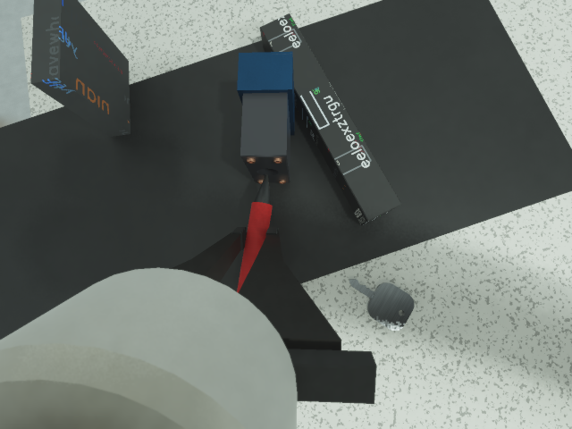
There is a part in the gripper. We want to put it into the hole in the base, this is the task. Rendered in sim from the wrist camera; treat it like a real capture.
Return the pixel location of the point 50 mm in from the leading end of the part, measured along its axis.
(255, 247)

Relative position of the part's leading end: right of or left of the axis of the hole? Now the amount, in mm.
left, 0.5 mm

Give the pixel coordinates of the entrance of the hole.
(267, 172)

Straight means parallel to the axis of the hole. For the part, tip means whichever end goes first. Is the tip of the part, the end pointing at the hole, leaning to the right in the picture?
Yes

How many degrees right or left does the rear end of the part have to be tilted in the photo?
7° right.

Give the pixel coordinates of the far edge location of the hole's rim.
(267, 175)

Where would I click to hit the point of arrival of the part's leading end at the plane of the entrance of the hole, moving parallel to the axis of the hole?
(267, 172)

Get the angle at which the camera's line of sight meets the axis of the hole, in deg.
72°

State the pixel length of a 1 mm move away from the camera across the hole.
0.5

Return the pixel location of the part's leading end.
(267, 174)

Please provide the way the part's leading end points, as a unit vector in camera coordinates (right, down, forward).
[0.15, -0.98, 0.16]
